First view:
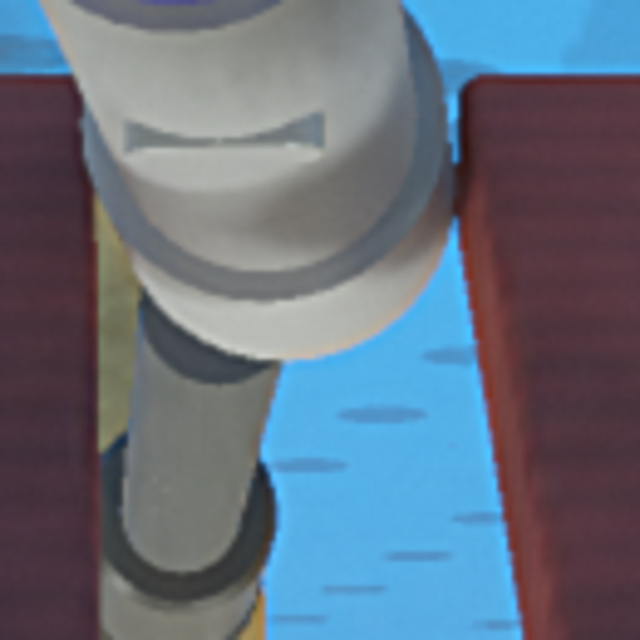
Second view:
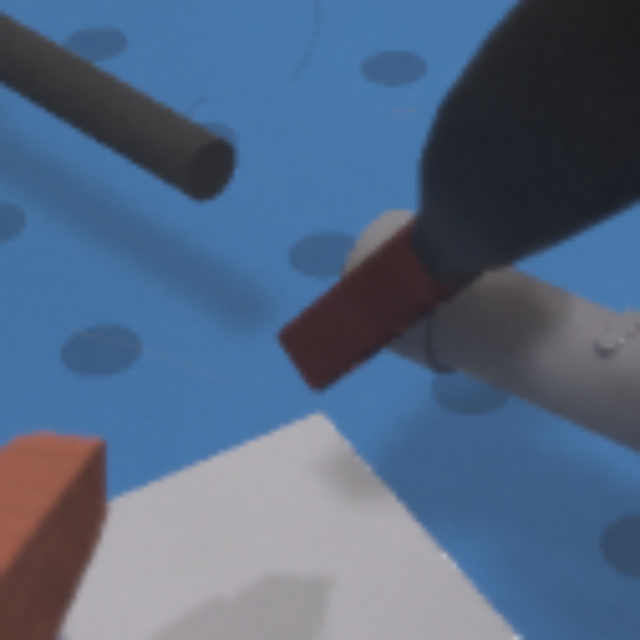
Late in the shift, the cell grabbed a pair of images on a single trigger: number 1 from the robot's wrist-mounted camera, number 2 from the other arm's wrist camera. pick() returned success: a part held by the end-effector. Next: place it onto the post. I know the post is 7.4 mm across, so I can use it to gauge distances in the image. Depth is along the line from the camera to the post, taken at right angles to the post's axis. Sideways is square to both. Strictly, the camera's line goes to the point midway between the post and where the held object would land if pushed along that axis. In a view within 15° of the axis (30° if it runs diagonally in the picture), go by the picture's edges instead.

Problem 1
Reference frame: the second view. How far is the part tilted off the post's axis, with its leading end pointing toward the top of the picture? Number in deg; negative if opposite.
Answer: -6
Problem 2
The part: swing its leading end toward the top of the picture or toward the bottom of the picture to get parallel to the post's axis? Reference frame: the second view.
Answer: up
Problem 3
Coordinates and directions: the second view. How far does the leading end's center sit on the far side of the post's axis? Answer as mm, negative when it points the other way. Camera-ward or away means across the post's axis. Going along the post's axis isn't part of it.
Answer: -2.1
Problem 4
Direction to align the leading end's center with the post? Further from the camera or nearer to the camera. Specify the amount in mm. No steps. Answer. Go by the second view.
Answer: 2.1 mm further
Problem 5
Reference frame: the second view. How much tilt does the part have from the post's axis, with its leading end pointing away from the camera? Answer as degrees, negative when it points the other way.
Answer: -5
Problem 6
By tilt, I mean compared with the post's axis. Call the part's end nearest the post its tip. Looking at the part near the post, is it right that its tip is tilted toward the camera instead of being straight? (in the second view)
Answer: Yes
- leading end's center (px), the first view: (285, 190)
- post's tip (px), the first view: (217, 305)
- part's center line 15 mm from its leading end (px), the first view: (255, 89)
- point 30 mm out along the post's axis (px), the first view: (246, 141)
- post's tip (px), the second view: (210, 170)
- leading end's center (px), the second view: (377, 271)
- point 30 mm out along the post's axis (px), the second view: (405, 284)
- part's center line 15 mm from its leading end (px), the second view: (499, 325)
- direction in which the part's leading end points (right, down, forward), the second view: [-0.81, -0.32, 0.49]
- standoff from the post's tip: 27.7 mm
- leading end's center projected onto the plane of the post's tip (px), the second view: (198, 166)
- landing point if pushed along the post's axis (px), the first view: (252, 335)
